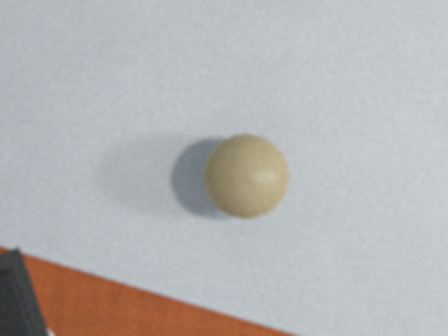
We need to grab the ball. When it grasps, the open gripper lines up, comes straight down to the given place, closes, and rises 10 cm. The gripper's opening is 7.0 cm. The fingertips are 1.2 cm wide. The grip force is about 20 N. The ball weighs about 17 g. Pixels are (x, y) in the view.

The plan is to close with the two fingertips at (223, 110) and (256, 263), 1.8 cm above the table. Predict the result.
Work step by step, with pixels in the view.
Way in: clear.
The fingers overlap it by 2.0 cm from their tips.
Width at the pads: 3.8 cm
Once gripped, the pads press on it head-on.
Weight: about 17 g
Center of mass: (245, 176), 0.3 cm horizontally from the middle of where it's gripped
The pads can hold that.
Answer: It's held firmly, and lifts cleanly.
